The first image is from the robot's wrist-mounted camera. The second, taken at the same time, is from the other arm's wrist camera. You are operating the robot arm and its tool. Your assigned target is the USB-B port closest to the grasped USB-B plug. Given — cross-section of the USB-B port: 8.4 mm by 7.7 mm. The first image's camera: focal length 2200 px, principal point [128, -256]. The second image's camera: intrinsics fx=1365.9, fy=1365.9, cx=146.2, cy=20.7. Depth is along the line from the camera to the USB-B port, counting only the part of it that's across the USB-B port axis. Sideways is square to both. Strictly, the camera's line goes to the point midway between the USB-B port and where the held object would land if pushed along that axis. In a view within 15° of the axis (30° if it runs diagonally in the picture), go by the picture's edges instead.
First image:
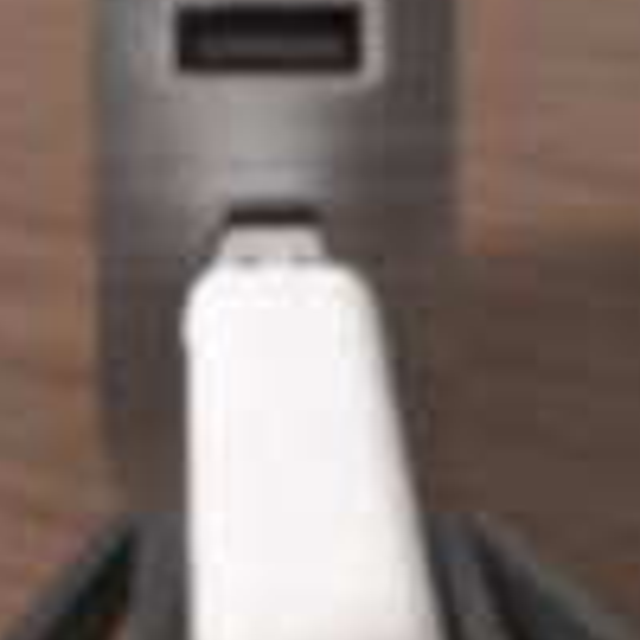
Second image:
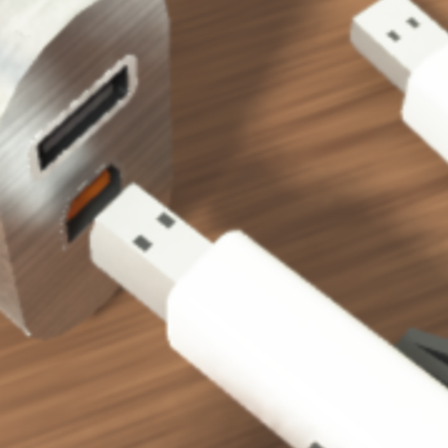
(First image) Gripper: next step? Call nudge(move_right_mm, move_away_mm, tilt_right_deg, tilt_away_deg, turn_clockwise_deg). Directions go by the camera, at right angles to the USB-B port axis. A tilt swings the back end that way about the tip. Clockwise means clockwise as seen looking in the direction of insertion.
nudge(0.0, 0.0, 0, 0, 0)
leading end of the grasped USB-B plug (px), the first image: [272, 280]
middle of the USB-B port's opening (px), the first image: [270, 260]
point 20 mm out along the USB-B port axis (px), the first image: [285, 404]
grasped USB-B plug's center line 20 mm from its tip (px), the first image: [288, 431]
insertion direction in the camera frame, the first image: [0.02, -0.19, 0.98]
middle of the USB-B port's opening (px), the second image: [93, 200]
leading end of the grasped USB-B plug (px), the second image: [114, 217]
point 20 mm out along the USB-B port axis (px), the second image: [238, 315]
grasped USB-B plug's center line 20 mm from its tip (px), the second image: [262, 334]
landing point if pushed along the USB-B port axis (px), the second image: [93, 200]
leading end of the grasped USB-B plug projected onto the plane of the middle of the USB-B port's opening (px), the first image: [270, 260]

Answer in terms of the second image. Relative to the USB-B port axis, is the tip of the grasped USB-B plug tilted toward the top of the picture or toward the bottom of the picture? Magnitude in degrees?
0.1° up
